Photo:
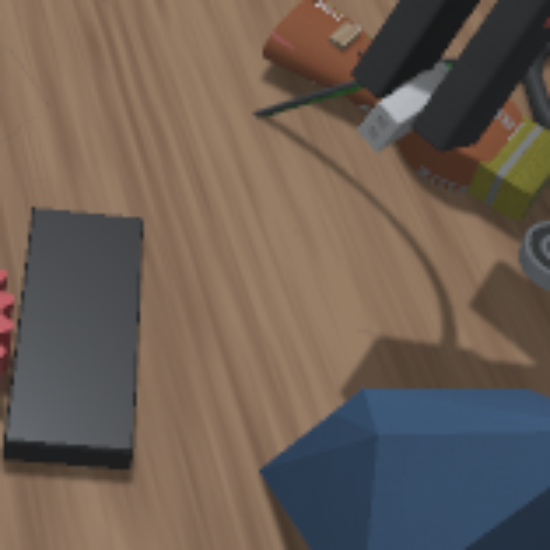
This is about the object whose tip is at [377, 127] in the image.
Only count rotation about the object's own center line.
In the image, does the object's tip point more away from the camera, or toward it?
Toward
